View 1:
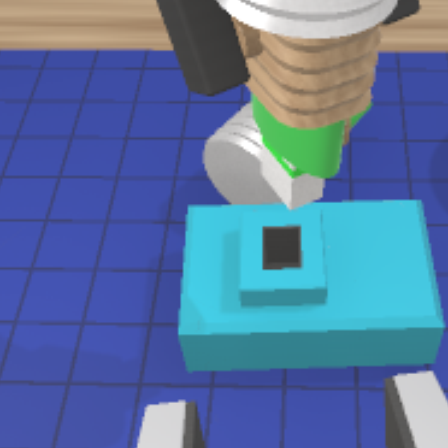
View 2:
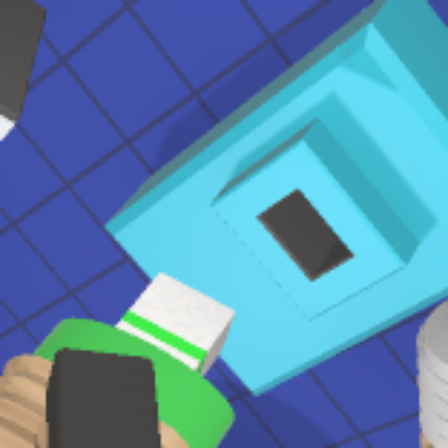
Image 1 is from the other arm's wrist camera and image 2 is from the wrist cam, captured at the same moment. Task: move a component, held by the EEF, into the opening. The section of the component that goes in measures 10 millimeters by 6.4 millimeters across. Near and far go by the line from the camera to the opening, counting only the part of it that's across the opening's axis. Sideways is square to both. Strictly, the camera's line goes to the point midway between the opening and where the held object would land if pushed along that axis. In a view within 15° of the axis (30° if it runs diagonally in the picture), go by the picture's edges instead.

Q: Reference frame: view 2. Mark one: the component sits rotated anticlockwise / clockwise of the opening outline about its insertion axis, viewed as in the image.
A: anticlockwise
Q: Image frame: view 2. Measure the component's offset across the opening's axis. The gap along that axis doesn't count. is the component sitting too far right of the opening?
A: no
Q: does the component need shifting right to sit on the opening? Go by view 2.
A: yes
